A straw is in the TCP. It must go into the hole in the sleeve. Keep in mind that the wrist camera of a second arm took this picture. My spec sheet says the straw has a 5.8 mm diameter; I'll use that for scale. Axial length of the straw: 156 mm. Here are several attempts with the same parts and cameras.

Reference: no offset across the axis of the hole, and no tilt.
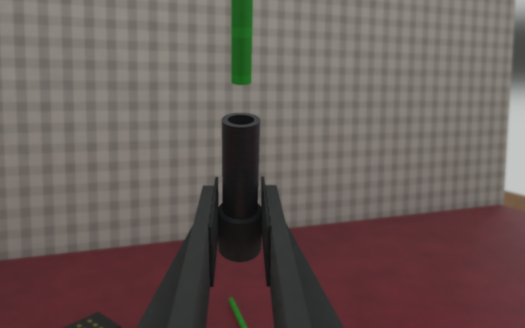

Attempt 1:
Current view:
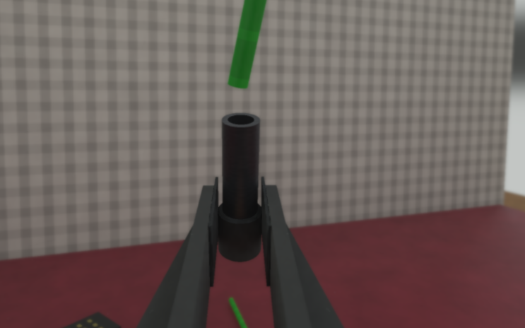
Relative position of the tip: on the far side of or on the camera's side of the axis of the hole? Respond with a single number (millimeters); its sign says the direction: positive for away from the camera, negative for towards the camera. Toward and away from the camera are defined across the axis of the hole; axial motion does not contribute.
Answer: -2.3
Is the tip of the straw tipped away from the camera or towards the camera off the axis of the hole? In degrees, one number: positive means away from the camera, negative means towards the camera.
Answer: -2.1
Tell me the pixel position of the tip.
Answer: (237, 85)
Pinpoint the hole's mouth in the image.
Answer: (240, 119)

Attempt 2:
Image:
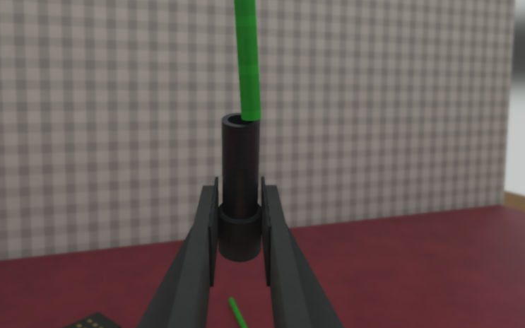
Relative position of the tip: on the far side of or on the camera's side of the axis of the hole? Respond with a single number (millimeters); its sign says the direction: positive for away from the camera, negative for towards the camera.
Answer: -1.5
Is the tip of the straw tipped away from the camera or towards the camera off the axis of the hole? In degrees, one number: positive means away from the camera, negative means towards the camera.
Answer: -6.1
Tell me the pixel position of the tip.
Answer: (251, 118)
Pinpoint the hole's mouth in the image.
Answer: (240, 119)
